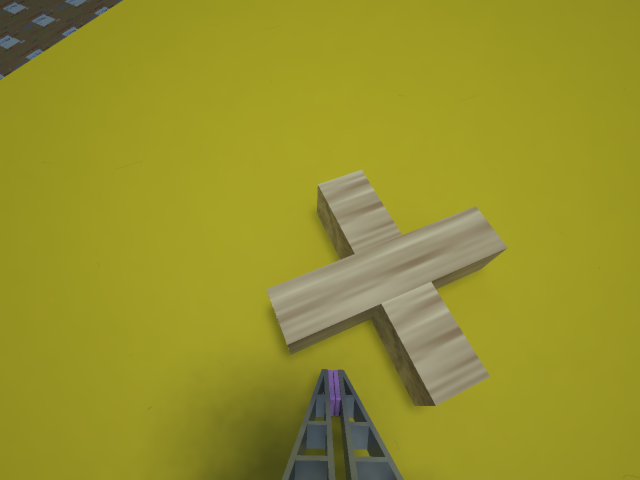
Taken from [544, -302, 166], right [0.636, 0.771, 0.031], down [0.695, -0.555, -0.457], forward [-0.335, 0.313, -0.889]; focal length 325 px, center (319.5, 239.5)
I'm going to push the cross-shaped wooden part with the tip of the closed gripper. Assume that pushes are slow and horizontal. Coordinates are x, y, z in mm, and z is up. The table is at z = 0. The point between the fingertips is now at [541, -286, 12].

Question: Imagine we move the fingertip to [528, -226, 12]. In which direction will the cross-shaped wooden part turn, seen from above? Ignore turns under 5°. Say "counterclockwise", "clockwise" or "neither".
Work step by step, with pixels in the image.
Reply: The push goes from [332, 377] to [405, 273].
In the image, it goes mostly up.
The center of mass is at [385, 278].
The push's line passes right of the center of mass.
Pushing up, right of the center of mass, turns it counterclockwise.
Answer: counterclockwise
